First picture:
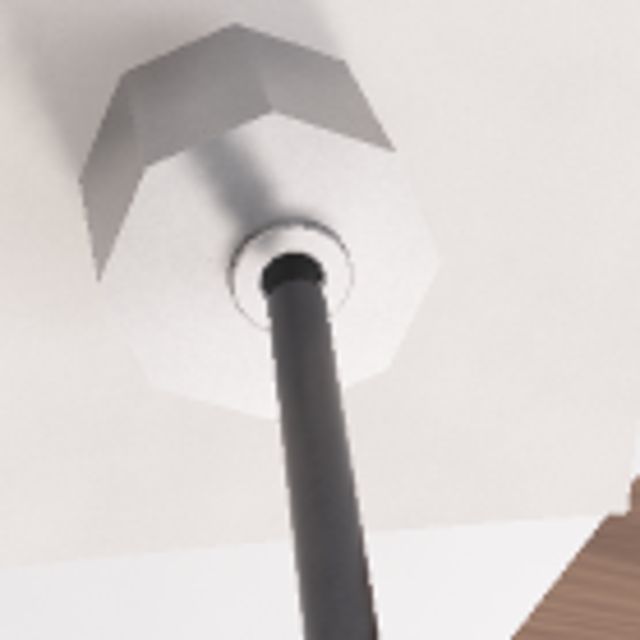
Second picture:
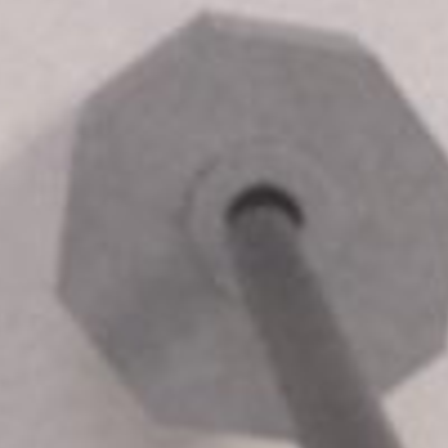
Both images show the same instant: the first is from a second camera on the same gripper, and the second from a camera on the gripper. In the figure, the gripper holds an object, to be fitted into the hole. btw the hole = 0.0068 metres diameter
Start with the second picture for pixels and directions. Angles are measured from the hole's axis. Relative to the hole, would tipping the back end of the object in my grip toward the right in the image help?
No

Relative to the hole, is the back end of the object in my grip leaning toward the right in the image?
Yes

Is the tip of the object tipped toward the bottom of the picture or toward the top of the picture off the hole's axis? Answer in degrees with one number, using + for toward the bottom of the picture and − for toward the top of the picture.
-5

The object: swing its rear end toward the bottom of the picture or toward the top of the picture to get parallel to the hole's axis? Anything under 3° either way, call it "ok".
Up

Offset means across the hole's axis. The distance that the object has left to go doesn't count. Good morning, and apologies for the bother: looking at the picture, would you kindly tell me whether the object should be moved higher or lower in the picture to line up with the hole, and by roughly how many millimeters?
Higher, by 0.8 mm

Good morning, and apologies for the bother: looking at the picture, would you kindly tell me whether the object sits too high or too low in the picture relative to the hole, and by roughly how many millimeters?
Too low, by 0.8 mm
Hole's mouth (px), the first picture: [292, 281]
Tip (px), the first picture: [297, 305]
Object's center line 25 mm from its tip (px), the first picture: [313, 426]
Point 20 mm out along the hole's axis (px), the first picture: [323, 364]
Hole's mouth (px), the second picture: [264, 222]
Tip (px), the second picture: [262, 243]
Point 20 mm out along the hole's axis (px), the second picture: [274, 255]
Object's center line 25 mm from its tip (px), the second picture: [293, 316]
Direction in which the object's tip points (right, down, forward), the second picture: [-0.18, -0.34, 0.92]
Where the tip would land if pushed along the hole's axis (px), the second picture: [259, 231]
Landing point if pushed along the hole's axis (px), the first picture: [286, 276]
